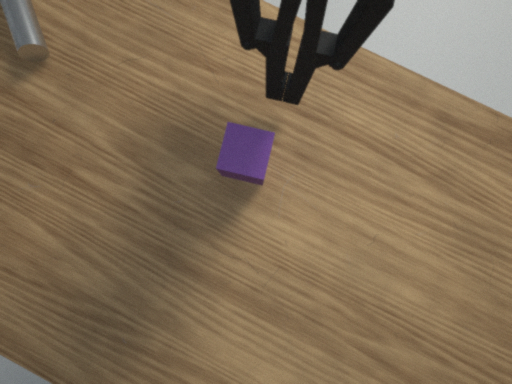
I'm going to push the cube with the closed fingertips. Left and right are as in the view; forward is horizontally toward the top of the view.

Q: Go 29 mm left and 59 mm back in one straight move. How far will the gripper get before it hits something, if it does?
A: About 30 mm
